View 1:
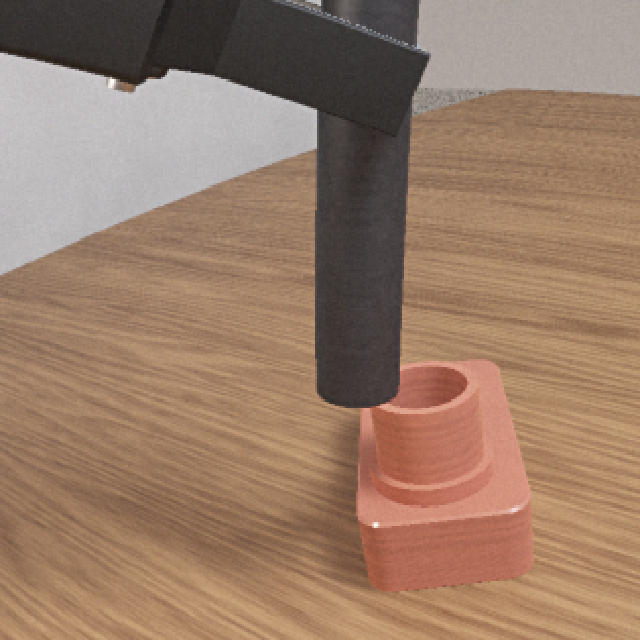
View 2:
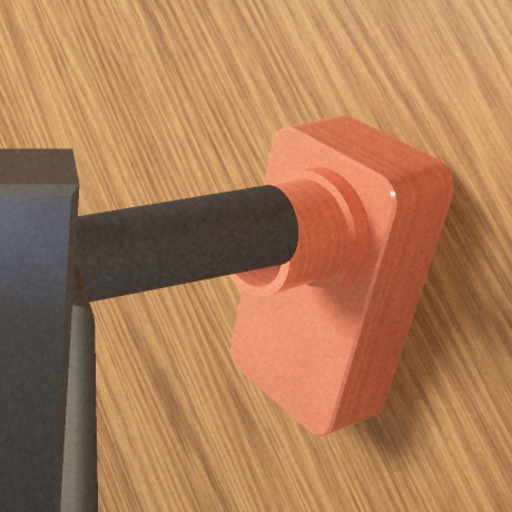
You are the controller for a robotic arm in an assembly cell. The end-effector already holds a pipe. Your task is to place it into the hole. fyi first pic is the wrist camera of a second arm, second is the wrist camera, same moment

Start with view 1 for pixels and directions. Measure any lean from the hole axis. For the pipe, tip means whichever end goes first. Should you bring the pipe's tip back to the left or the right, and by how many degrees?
The right, 8°

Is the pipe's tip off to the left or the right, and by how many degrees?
The left, 8°

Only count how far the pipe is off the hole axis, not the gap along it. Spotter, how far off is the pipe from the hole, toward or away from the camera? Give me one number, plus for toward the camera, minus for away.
+13 mm

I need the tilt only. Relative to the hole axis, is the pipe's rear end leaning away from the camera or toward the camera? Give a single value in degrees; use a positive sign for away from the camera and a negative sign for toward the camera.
0

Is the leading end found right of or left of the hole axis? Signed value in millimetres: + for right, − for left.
-13

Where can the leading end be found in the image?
[357, 388]

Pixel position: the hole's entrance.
[423, 386]

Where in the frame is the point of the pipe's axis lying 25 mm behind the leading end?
[359, 265]

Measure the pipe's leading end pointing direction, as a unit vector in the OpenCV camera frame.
[-0.08, 0.86, 0.50]

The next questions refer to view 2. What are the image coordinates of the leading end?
[273, 224]

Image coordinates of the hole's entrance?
[250, 245]

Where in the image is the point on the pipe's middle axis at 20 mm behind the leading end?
[185, 240]

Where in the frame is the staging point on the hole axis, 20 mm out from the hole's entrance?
[178, 265]

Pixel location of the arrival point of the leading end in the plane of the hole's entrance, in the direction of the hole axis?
[303, 216]

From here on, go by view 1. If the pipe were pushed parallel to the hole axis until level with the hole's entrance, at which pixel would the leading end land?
[363, 425]

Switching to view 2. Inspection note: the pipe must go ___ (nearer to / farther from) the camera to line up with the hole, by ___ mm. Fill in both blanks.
Farther from, 19 mm
